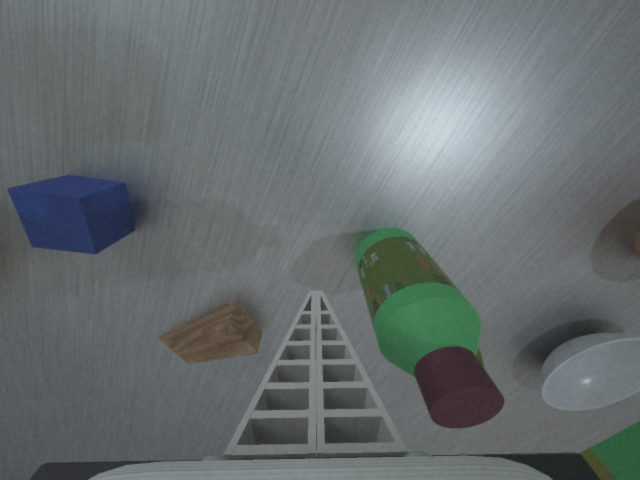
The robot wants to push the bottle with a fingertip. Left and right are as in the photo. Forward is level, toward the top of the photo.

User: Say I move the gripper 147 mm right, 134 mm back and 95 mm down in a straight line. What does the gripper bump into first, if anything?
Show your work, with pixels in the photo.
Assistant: Path of the gripper's tip: [315, 303] to [458, 340]
Height above the table: 88 mm to -7 mm
After 40 mm, a finger hits the bottle at [379, 335].
Answer: The bottle
